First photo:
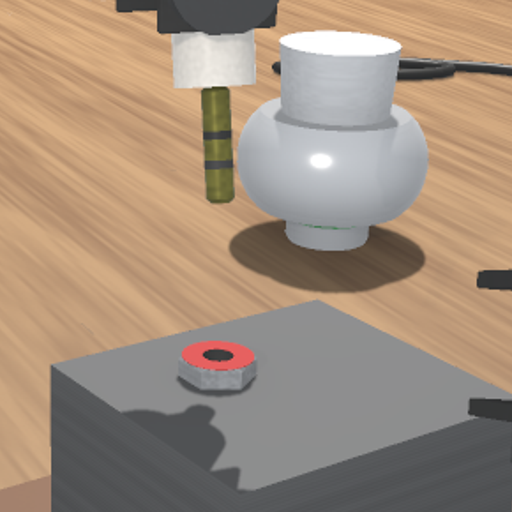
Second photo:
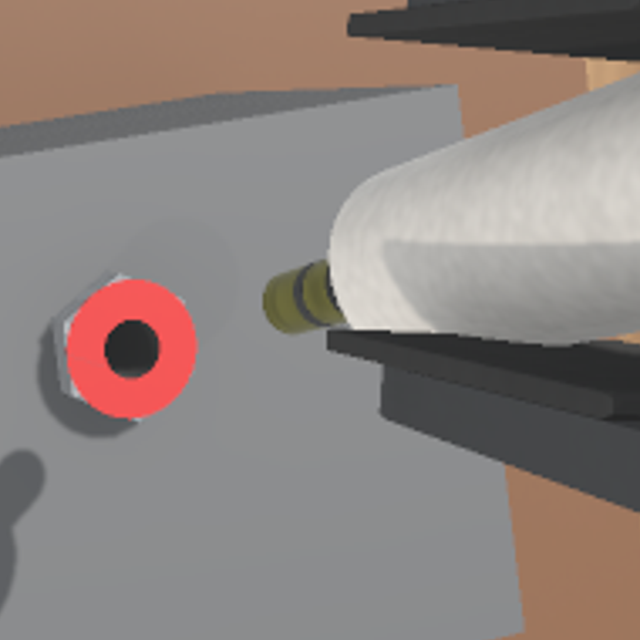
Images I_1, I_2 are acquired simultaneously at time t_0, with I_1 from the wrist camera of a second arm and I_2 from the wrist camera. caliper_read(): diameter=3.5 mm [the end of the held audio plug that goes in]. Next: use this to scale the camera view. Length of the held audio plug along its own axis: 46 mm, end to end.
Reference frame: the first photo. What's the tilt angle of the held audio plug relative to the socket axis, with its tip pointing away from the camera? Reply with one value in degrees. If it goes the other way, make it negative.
-11.8
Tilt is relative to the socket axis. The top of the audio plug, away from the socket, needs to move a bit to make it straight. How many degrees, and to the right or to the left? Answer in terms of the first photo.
5.2° to the right
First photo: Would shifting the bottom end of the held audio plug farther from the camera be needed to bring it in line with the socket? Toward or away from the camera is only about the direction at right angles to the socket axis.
No
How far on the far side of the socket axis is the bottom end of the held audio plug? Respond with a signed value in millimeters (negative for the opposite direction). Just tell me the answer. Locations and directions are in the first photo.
+4.9
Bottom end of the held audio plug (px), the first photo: [220, 202]
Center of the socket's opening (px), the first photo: [218, 355]
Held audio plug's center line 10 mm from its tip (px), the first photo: [216, 119]
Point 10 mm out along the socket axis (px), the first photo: [221, 279]
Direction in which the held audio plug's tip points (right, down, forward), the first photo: [0.05, 0.98, 0.19]
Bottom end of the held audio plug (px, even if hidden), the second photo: [286, 304]
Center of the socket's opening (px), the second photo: [132, 348]
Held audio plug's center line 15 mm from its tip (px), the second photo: [431, 263]
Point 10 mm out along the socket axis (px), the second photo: [194, 368]
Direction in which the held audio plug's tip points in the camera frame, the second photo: [-0.30, 0.20, 0.93]
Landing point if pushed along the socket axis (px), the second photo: [160, 277]
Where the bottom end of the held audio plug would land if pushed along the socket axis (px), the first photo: [214, 339]
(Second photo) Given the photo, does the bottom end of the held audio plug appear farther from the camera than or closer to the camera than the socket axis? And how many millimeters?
0.7 mm farther
